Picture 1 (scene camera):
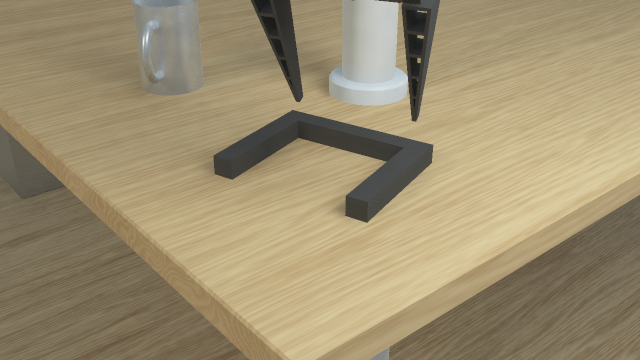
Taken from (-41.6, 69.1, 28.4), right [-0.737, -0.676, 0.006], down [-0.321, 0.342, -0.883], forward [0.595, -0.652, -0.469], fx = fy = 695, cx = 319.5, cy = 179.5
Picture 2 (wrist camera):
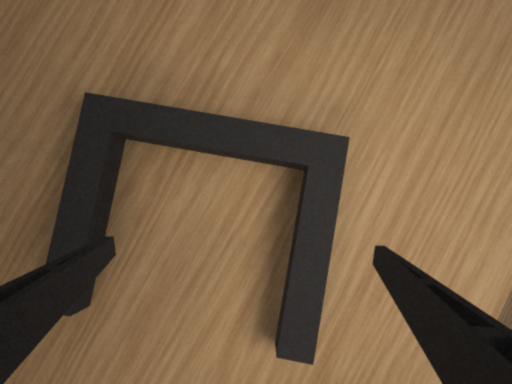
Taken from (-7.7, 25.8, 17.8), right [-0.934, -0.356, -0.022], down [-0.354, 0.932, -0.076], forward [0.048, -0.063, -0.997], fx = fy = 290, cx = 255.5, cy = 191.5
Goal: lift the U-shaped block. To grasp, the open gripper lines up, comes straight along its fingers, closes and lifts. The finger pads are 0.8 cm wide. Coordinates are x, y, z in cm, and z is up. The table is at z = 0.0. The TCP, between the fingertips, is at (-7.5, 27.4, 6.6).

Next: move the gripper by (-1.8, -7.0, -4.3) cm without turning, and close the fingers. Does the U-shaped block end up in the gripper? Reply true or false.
false
